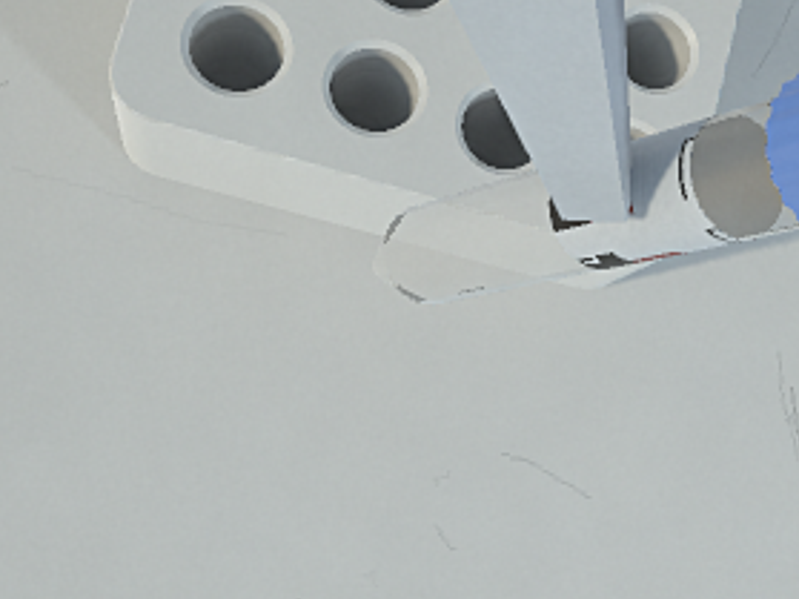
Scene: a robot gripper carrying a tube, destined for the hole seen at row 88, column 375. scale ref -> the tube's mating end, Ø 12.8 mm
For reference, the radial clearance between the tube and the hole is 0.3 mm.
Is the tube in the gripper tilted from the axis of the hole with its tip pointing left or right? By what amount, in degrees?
left, 23°
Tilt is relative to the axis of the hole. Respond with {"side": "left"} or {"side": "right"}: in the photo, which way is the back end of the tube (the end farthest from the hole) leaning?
{"side": "right"}
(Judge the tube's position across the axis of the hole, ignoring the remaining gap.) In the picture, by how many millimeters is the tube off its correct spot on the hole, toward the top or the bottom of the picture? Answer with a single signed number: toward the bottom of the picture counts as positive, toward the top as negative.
+32 mm
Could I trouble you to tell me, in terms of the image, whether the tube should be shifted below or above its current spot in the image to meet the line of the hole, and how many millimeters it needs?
Above, 32 mm
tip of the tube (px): (383, 266)
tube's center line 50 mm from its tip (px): (616, 207)
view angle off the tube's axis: 30°
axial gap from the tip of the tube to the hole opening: 32 mm
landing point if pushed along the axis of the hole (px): (358, 293)
